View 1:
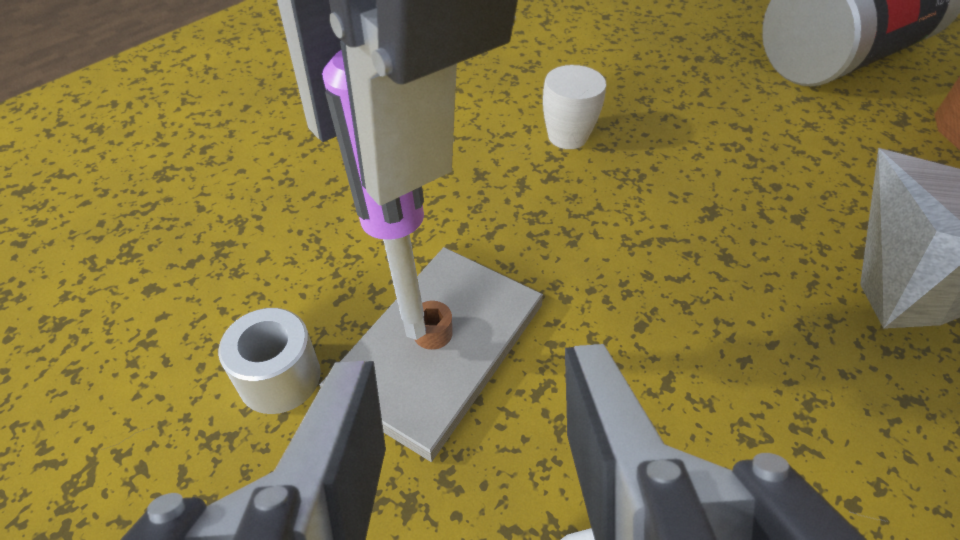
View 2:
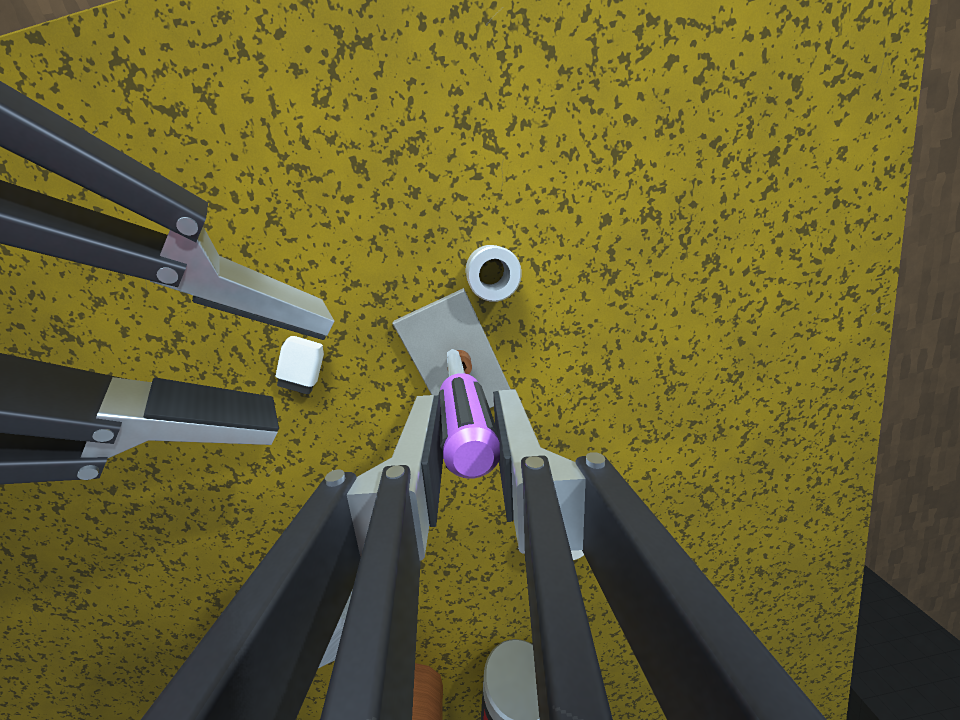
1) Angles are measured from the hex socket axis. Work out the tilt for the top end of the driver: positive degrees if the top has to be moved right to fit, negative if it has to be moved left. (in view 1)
+2.8°
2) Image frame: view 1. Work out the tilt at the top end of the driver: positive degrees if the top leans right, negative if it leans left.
-2.8°
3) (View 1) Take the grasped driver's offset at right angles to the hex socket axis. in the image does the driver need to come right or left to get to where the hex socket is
right
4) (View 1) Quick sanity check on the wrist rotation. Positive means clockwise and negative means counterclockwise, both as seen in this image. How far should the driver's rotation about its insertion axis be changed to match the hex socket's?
-20.5°
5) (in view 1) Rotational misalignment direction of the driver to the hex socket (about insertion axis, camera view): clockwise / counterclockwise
clockwise
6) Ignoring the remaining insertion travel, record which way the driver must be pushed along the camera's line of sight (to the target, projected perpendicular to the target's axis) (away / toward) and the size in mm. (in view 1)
Away, 8 mm
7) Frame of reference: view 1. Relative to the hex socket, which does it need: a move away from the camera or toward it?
away
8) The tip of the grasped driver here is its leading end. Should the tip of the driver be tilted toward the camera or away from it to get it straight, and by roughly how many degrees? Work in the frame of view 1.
Away from the camera, 2.4°
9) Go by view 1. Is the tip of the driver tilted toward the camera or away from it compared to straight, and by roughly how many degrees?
Toward the camera, 2.4°
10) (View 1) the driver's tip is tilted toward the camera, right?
yes
